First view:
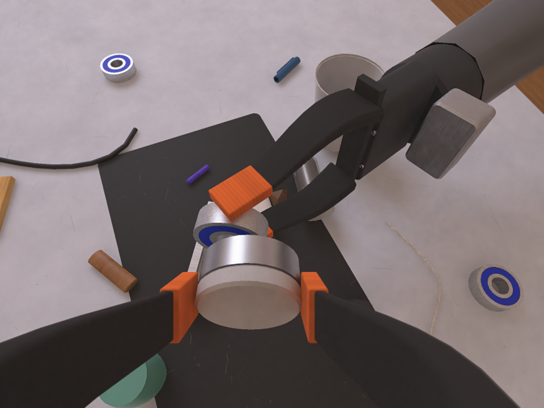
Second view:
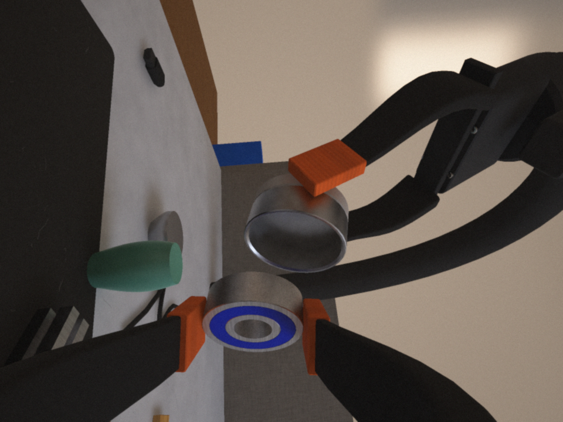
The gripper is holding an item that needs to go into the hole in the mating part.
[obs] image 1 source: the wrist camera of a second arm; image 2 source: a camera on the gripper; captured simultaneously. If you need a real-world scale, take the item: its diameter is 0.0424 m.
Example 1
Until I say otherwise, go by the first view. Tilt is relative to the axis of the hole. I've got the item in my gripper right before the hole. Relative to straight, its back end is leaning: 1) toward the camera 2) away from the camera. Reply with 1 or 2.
1
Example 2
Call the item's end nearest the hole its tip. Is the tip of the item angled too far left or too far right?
Too far left
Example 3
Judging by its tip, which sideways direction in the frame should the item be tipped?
Right
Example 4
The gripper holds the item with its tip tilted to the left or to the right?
The tip is tilted to the left.
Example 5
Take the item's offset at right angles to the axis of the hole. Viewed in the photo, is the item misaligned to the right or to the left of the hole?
Left
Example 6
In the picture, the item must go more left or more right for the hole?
More right
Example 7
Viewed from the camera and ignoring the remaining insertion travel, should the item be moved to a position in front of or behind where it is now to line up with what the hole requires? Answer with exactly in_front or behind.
in_front
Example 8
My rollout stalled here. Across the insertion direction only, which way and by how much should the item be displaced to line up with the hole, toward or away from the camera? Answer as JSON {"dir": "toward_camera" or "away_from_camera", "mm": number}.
{"dir": "toward_camera", "mm": 15.1}
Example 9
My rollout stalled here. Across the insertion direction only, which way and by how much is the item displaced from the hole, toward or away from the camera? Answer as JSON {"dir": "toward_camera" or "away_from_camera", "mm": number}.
{"dir": "away_from_camera", "mm": 15.1}
